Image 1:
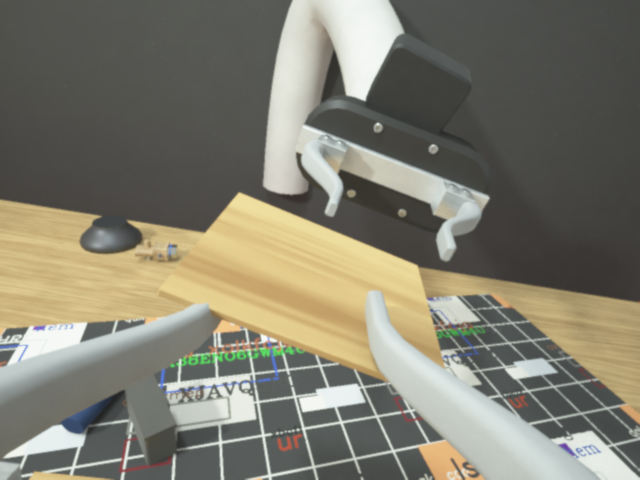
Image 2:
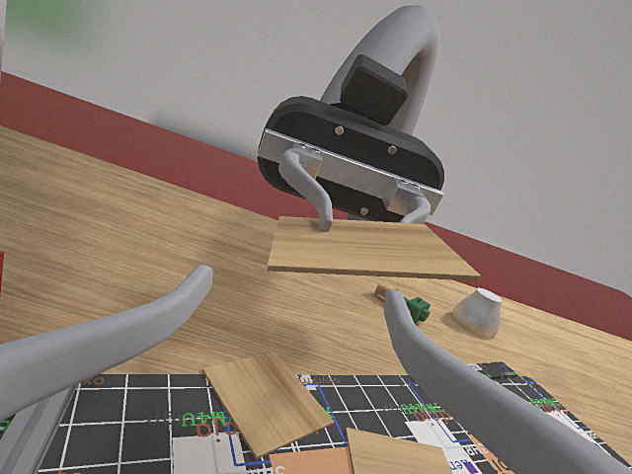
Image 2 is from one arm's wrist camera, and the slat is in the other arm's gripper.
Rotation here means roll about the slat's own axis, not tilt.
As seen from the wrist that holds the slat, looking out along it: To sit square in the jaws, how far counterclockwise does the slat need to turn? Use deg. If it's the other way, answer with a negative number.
15.7

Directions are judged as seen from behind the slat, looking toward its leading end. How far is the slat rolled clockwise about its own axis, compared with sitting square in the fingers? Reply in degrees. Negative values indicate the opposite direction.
15.7

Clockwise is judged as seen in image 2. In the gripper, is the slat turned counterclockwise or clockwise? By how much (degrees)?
15.7° counterclockwise

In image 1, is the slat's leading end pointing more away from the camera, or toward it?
away
